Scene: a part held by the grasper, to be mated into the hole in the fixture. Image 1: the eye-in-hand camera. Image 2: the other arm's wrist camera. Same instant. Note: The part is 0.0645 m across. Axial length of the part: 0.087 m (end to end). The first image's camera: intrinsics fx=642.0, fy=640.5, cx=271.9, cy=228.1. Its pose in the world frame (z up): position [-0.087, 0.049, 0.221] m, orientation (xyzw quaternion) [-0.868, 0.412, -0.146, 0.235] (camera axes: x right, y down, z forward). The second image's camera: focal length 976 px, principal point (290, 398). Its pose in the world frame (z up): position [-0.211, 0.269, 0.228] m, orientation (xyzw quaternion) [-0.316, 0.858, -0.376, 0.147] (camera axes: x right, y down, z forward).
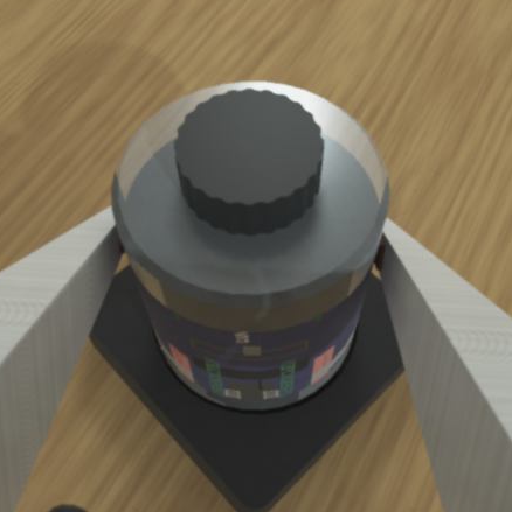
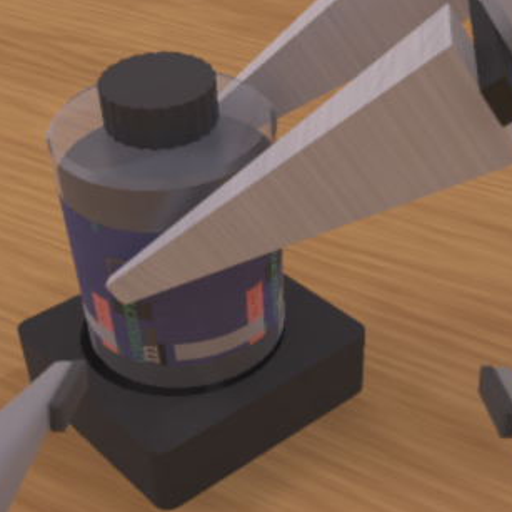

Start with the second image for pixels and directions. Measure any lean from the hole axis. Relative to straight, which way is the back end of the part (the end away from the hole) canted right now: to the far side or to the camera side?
Camera side

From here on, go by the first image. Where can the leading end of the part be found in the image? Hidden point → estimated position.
(256, 314)

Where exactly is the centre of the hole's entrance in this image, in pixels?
(256, 311)

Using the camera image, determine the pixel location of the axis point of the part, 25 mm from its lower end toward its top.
(254, 278)

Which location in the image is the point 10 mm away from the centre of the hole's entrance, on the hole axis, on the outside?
(257, 298)

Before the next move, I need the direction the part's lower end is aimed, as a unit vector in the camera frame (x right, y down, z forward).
[0.00, 0.54, 0.84]

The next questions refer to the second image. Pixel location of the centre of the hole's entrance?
(183, 327)

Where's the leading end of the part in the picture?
(188, 323)

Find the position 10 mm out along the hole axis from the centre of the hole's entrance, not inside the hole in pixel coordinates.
(180, 303)

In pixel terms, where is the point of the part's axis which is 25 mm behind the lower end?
(180, 263)

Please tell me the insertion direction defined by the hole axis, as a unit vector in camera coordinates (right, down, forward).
[0.01, 0.74, 0.67]

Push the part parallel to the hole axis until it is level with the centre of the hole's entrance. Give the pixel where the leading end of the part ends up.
(188, 327)

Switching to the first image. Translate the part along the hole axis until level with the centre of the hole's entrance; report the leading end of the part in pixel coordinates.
(255, 316)
